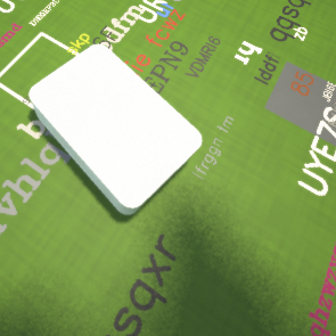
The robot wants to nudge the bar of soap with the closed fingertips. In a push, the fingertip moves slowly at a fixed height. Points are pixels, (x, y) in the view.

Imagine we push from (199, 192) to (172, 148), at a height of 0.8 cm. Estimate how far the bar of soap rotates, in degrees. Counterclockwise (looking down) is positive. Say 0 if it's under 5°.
12
